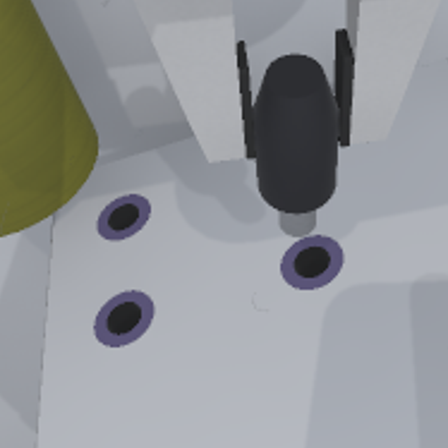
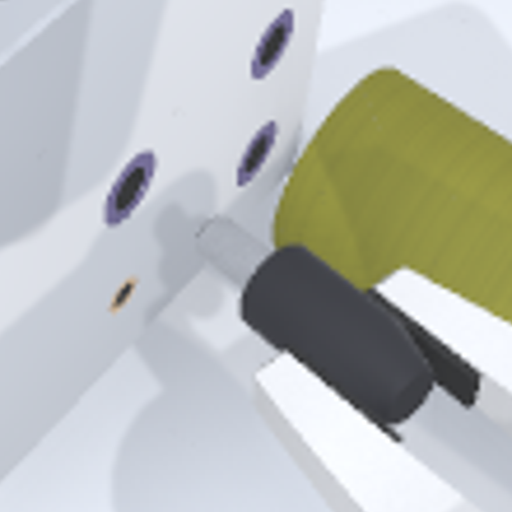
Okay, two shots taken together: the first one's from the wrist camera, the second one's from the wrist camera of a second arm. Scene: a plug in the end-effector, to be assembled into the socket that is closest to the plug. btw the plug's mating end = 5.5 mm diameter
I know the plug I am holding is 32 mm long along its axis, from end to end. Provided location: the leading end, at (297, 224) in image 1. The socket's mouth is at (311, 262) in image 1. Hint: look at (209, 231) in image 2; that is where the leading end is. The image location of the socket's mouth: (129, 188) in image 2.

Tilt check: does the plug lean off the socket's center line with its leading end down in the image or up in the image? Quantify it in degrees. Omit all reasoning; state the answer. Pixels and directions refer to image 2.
7 deg up

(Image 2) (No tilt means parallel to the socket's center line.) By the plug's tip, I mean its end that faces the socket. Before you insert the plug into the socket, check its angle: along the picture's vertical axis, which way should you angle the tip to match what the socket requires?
Down

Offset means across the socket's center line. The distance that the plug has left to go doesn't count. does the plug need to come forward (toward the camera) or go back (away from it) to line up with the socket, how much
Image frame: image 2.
back, 2 mm

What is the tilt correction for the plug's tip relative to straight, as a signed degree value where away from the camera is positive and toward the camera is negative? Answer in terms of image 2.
-14°

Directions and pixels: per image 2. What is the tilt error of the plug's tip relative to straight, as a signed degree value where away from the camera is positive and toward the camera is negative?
+14°

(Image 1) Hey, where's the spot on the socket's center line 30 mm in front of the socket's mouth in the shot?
(255, 134)

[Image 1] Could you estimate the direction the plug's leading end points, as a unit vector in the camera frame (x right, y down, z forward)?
[0.01, 0.64, 0.77]

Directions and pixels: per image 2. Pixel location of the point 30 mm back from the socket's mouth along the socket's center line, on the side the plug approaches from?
(341, 317)

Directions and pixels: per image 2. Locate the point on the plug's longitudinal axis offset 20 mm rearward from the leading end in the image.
(331, 330)

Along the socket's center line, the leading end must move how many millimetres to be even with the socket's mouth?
12 mm

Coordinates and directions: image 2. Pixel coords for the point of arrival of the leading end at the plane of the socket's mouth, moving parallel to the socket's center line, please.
(126, 181)

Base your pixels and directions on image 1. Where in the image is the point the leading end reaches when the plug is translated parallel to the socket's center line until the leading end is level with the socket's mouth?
(318, 270)

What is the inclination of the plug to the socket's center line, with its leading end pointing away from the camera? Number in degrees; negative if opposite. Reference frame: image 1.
10

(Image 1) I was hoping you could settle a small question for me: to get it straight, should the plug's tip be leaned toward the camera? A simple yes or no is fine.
Yes
